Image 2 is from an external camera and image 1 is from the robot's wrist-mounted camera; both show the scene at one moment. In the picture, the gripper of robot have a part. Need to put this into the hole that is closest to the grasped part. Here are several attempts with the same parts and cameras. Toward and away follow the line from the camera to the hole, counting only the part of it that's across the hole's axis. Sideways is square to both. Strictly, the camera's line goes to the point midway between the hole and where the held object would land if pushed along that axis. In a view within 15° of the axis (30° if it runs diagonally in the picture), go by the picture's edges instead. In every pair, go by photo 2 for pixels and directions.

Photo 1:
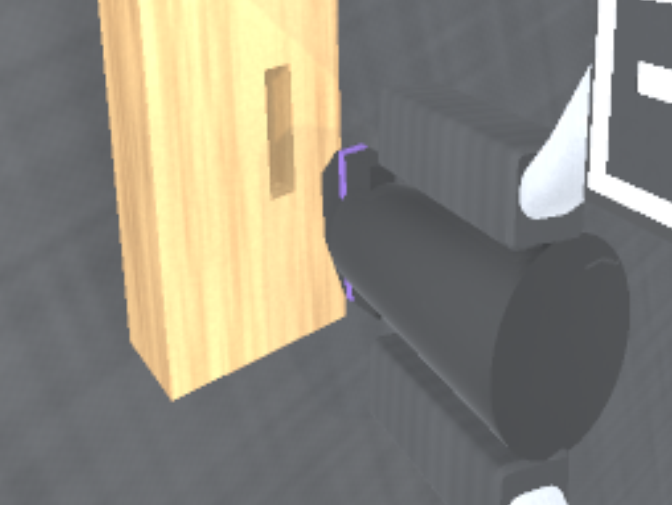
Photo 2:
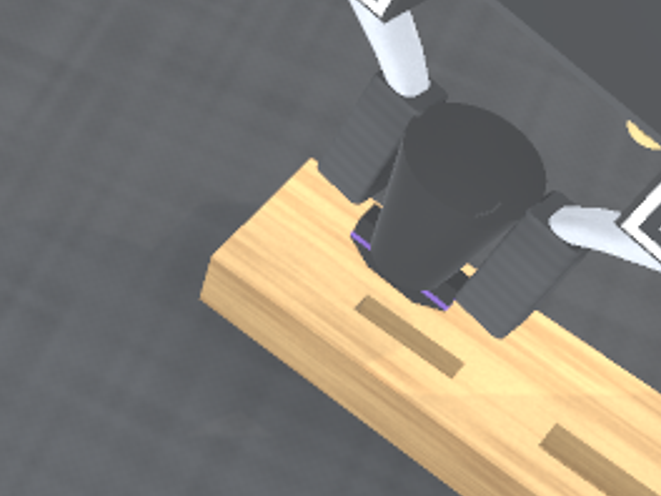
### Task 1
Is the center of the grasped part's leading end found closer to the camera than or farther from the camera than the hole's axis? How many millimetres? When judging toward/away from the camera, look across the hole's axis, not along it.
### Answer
farther, 1.1 mm
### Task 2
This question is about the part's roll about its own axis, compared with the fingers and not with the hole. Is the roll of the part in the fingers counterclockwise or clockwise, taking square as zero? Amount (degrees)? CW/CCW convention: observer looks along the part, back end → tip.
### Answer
counterclockwise, 6 deg
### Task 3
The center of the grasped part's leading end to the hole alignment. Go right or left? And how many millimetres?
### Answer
right, 6.0 mm
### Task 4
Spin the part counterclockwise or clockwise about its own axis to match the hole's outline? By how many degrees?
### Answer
counterclockwise, 1 deg
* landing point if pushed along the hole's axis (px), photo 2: (377, 314)
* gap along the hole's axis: 10.3 mm

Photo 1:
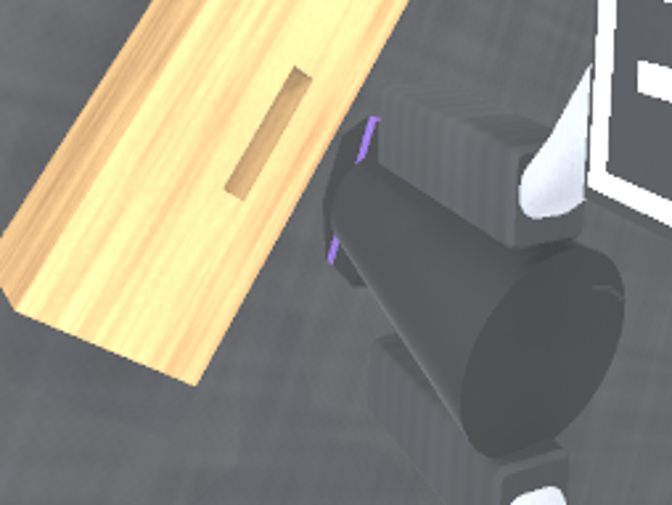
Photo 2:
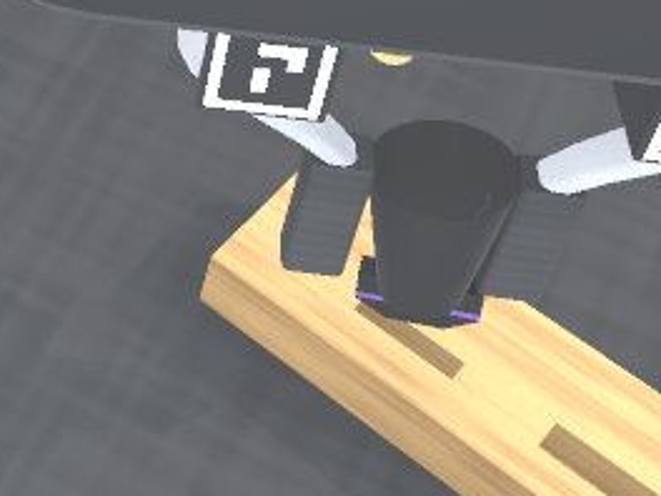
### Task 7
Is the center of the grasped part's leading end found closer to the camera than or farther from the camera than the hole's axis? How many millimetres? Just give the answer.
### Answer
closer, 4.0 mm
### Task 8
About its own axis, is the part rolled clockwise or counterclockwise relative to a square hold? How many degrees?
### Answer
clockwise, 11 deg
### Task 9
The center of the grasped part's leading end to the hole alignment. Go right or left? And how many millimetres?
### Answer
right, 0.5 mm
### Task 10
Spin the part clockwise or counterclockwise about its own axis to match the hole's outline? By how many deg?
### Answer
clockwise, 24 deg
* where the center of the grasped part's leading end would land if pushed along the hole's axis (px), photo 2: (396, 352)
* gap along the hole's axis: 10.8 mm
